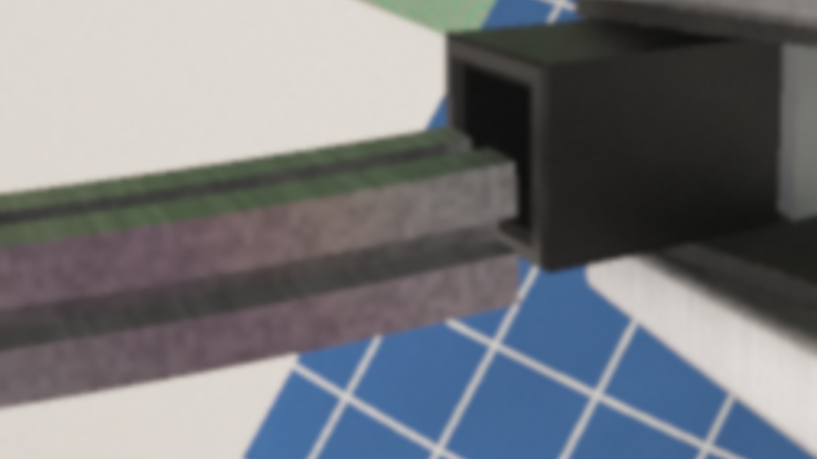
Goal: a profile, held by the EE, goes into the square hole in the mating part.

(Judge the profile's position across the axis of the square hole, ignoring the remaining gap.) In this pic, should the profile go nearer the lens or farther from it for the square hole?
Farther
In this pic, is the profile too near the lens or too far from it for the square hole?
Too near
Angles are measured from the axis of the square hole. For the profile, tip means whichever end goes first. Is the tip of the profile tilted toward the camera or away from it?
toward
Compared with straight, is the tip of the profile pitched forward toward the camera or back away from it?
The tip is pitched forward toward the camera.
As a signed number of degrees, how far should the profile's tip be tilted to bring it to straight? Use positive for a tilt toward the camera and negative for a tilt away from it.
-2°
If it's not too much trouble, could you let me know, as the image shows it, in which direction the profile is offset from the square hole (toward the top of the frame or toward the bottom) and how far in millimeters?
Toward the bottom of the frame, 4 mm
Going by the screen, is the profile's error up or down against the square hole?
The error is down on the screen.
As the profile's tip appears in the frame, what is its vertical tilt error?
Tip tilted up
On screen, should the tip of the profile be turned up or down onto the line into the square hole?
down
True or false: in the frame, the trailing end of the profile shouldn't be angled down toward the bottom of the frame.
True
